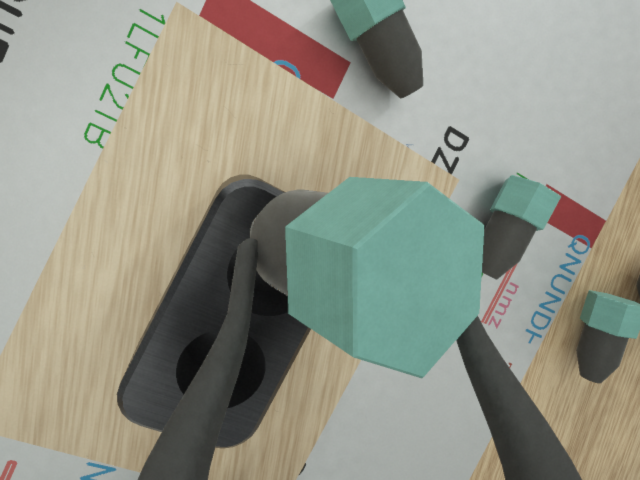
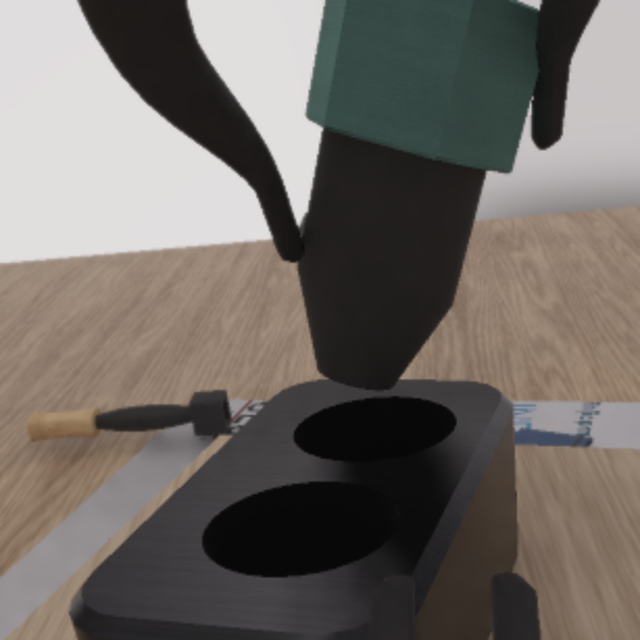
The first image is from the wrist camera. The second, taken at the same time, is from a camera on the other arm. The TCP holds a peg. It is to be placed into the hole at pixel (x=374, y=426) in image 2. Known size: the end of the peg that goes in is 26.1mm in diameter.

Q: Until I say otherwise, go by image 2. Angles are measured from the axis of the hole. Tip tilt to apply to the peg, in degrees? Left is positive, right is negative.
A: -19°
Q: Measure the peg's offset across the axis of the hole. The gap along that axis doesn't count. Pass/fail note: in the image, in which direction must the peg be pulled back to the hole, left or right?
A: Right
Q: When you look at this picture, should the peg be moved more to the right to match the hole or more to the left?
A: right
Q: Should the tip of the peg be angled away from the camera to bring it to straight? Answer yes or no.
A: yes
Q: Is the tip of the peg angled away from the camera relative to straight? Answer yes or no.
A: no
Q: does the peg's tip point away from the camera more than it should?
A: no
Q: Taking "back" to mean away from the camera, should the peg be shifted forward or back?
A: forward
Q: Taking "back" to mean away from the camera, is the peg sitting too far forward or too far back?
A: too far back
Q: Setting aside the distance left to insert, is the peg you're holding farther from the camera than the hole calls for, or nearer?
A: Farther
